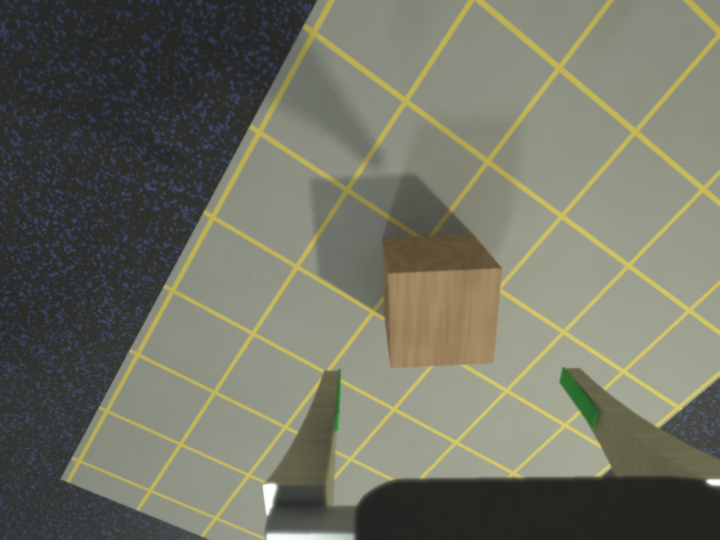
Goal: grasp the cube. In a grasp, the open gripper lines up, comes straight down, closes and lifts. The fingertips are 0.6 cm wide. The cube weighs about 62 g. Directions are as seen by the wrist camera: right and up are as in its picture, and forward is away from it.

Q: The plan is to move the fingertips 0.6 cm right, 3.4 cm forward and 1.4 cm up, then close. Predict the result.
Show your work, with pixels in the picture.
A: Open fingertips: (359, 322) and (536, 321)
Their height above the table: 5.1 cm
Way in: clear.
Between the pads: nothing. They close 0.4 cm short of it.
Answer: The fingers miss it, and close on air.
